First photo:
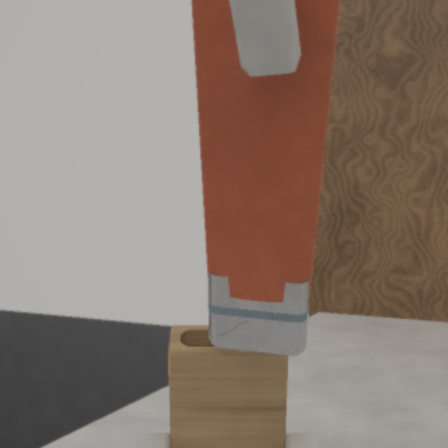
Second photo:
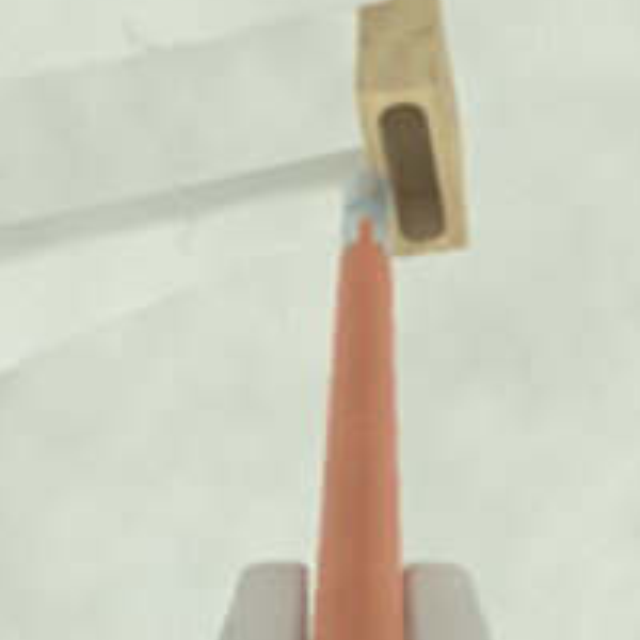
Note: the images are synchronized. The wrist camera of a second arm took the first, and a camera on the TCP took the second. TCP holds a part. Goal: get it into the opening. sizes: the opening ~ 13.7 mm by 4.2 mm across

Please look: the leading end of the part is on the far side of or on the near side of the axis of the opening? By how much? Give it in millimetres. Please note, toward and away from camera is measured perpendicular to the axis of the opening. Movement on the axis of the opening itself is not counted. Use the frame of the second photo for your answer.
Far side, 4.7 mm

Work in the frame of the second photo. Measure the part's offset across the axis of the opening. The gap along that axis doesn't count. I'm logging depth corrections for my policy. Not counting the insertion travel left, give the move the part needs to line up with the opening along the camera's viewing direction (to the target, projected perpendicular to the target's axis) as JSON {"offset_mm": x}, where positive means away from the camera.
{"offset_mm": -4.7}

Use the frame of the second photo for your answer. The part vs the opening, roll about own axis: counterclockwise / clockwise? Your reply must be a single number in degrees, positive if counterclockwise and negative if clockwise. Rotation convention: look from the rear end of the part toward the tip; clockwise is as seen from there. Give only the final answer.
-10.2

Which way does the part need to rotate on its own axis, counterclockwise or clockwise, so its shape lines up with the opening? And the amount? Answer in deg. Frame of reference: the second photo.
Counterclockwise, 10.2 degrees

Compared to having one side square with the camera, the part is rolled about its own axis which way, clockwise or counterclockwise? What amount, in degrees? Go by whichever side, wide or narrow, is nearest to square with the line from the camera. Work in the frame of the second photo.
Counterclockwise, 0.7 degrees
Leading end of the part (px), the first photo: (257, 343)
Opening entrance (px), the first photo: (228, 338)
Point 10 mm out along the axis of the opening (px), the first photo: (228, 276)
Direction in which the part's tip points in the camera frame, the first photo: [-0.01, 0.93, 0.36]
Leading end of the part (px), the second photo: (366, 236)
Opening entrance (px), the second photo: (412, 173)
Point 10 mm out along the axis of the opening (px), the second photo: (414, 238)
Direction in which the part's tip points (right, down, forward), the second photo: [0.02, -0.37, 0.93]
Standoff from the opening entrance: 2.4 mm
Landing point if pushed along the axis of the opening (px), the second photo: (366, 220)
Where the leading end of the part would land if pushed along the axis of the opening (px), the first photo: (257, 358)
